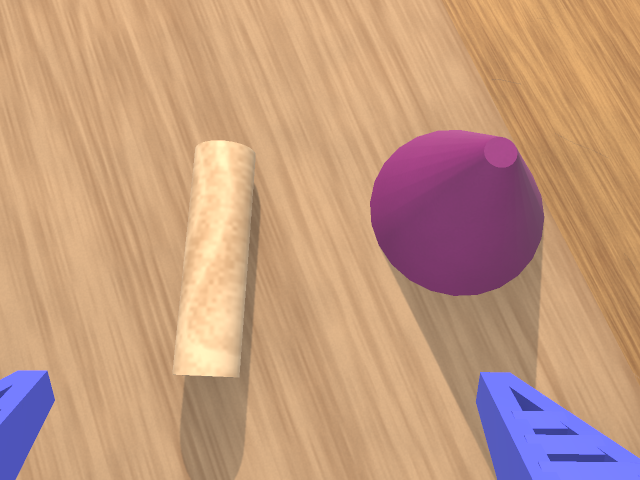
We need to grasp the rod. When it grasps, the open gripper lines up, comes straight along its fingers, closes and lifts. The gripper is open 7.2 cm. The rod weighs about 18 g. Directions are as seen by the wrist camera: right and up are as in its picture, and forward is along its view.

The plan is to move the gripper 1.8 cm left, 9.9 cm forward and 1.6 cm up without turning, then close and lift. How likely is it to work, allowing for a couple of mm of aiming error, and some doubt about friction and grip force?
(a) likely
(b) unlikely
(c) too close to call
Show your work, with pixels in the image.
Open fingertips: [133, 264] and [344, 265]
Their height above the table: 1.3 cm
Way in: clear.
The fingers overlap it by 1.4 cm from their tips.
Width at the pads: 2.1 cm
Once gripped, the pads press on it head-on.
Weight: about 18 g
Center of mass: [216, 259]
The pads can hold that.
Answer: a

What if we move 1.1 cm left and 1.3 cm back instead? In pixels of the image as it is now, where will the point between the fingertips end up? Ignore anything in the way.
[182, 409]

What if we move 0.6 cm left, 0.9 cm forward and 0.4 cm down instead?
[238, 396]

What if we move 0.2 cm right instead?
[275, 386]

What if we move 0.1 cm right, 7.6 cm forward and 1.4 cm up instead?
[290, 274]
